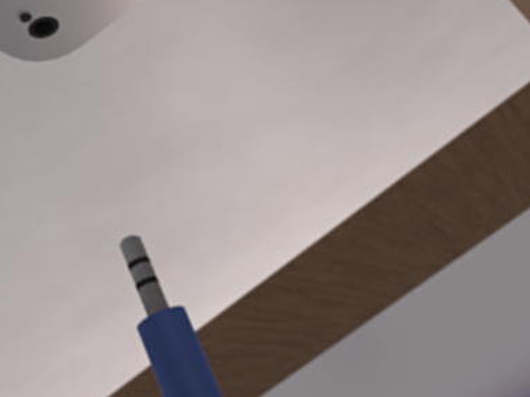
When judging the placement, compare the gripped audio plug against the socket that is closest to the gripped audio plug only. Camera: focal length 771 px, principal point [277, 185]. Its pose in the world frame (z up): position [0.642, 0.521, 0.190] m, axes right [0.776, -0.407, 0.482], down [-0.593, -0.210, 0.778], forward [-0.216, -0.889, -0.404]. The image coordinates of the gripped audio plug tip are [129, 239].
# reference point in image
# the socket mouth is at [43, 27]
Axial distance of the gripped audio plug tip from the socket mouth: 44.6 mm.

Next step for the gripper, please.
It's lined up and straight, so guide it straight in.
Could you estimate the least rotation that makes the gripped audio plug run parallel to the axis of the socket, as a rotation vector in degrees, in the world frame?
[0, 0, 0]
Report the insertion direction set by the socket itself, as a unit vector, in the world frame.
[0.08, 0.00, -1.00]
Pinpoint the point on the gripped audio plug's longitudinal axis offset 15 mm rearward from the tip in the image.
[163, 324]
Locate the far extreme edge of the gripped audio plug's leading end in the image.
[130, 241]
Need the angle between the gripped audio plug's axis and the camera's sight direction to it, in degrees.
67
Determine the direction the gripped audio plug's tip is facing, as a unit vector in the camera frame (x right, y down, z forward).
[-0.42, -0.82, 0.38]
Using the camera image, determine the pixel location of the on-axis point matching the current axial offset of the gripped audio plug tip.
[128, 239]
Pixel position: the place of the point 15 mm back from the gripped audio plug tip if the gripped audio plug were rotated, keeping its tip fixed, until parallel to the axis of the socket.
[163, 324]
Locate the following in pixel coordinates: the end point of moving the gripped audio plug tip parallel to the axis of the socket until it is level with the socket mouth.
[43, 27]
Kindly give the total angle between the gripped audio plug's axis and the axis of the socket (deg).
0
